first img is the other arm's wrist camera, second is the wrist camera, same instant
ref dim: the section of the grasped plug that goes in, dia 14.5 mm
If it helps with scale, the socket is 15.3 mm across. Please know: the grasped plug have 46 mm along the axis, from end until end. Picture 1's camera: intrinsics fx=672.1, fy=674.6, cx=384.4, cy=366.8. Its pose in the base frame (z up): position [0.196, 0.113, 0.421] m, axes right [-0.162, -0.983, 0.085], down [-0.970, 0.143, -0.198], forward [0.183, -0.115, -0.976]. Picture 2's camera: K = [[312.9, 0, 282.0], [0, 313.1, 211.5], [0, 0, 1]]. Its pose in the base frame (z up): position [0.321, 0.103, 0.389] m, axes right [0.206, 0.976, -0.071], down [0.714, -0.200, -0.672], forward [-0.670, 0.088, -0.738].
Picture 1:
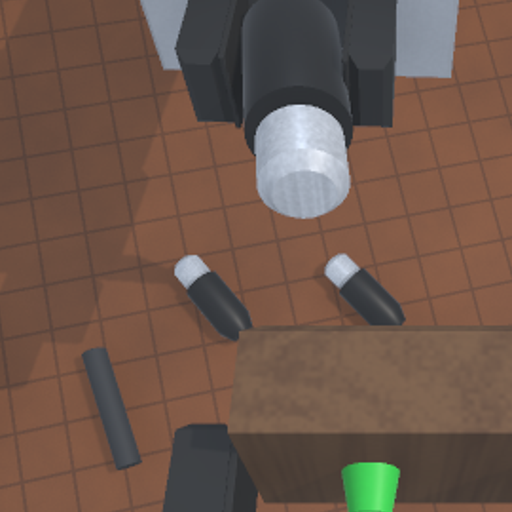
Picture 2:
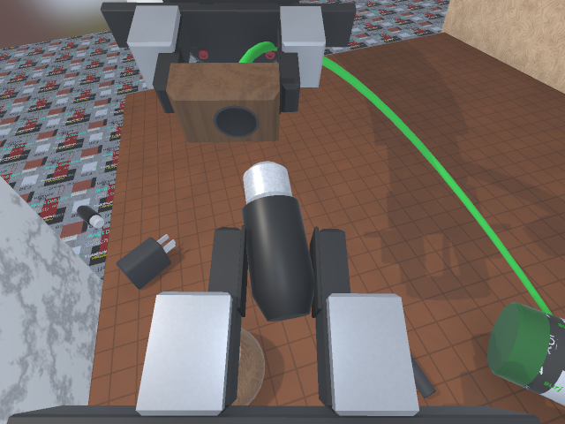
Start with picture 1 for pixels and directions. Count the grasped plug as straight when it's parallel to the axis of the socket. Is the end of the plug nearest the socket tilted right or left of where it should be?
right
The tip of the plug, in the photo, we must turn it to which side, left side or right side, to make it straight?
left
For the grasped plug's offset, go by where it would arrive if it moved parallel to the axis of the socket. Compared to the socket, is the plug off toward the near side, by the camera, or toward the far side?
Toward the near side, 6 mm.
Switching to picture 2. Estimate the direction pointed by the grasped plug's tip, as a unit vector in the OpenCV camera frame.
[-0.16, -0.90, 0.39]
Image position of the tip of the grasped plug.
(264, 170)
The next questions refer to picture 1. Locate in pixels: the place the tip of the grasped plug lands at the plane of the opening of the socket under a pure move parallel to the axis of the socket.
(294, 342)
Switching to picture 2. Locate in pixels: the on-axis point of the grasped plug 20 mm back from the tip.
(273, 226)
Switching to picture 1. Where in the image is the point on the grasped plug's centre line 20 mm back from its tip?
(297, 108)
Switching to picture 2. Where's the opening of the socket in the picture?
(236, 122)
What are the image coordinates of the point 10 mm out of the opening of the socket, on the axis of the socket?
(235, 143)
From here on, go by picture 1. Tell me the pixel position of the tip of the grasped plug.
(304, 195)
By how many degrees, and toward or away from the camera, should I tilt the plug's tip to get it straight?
3 degrees, away from the camera.
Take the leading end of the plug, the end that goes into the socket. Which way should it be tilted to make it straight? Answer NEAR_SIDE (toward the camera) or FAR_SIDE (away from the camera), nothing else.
FAR_SIDE
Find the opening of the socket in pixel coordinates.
(371, 366)
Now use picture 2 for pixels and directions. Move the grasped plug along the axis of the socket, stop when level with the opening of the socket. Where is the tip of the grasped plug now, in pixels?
(263, 109)
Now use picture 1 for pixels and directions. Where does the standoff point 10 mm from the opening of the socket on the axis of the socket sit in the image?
(372, 308)
